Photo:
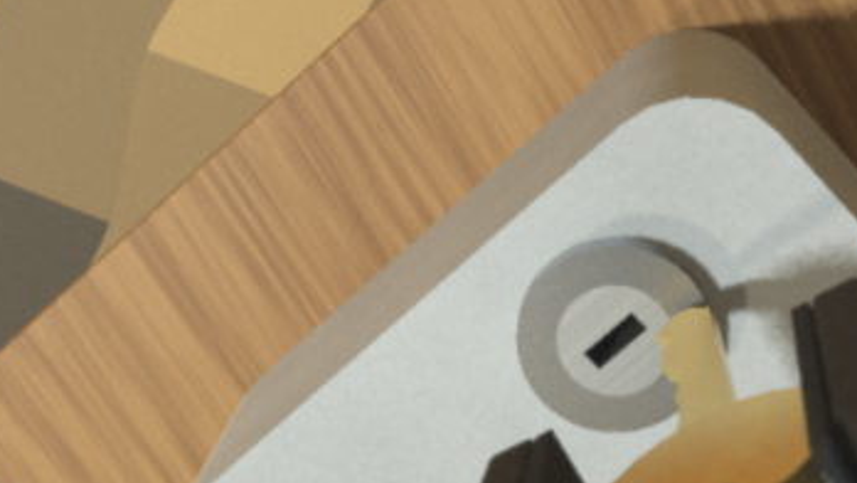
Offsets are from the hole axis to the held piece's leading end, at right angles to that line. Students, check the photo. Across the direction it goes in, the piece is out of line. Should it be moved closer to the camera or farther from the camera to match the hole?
Farther
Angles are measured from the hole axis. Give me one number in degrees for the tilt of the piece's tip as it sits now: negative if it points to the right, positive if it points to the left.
+2.8°
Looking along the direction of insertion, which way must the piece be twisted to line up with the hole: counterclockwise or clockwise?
counterclockwise
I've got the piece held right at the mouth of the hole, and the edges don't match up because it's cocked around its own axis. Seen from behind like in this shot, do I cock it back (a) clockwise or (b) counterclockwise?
b
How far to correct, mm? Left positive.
7.0 mm
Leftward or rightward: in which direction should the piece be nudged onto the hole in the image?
Leftward
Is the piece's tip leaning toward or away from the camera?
It's leaning away from the camera.
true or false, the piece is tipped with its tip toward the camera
false
